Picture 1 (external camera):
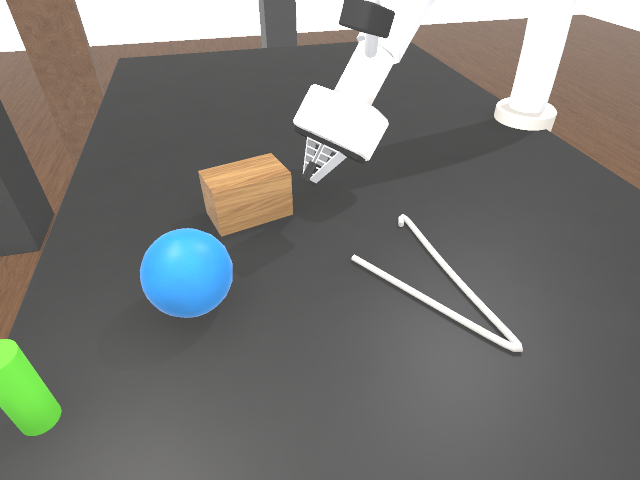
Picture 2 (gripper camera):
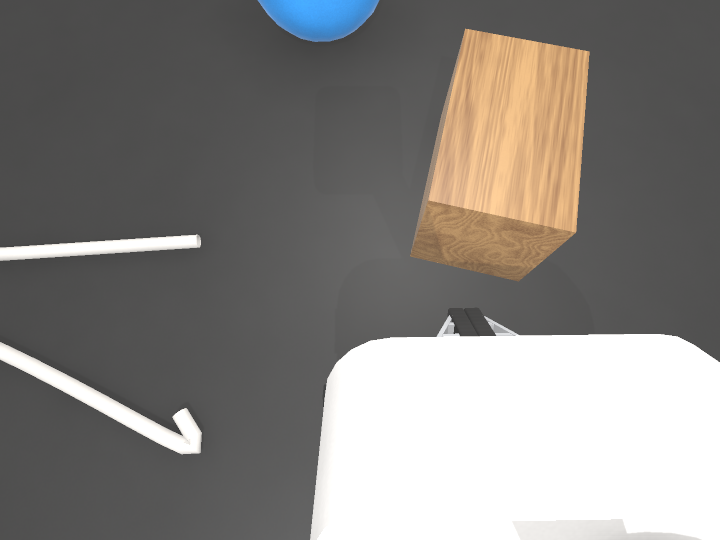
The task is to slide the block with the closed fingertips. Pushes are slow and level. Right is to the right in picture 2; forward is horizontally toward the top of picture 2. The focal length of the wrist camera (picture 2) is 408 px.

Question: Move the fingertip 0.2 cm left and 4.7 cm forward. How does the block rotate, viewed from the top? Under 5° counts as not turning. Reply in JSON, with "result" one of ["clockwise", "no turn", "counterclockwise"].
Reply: {"result": "clockwise"}

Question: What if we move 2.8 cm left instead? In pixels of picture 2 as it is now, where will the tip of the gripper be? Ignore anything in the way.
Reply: (392, 325)

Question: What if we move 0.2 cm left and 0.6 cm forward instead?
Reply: (455, 311)
